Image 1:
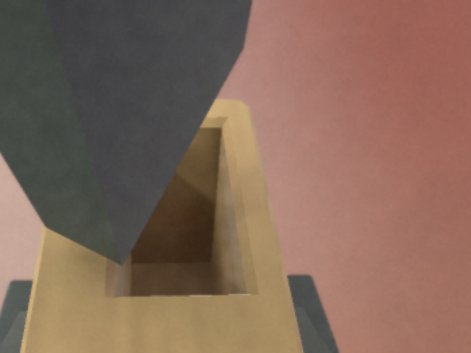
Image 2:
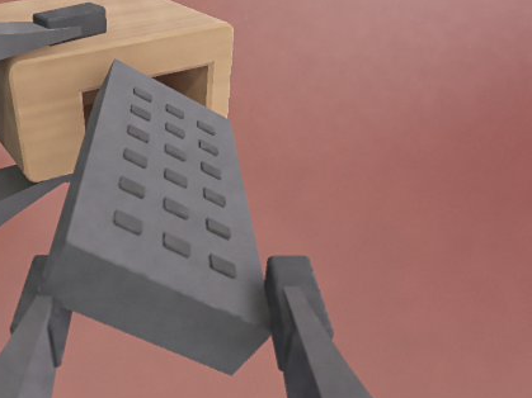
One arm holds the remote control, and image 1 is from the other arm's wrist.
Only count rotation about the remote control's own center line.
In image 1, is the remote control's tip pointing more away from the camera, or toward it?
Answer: Away
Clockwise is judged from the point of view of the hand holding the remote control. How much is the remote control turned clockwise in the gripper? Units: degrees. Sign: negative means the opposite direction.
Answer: 29
